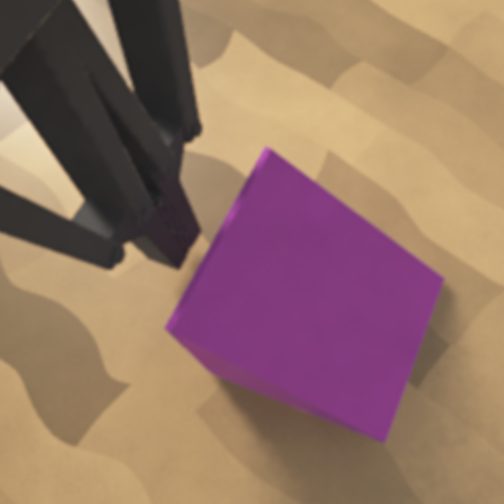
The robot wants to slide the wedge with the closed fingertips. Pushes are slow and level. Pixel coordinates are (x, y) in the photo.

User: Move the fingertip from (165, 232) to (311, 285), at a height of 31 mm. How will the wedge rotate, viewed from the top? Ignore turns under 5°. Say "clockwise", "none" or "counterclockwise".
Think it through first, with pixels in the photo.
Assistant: In the photo, it goes mostly right.
The center of mass is at (302, 299). Projected to the push's height, it's at (297, 281).
The push's line passes through the center of mass.
Pushing right, through the center of mass, slides it with almost no turn.
Answer: none
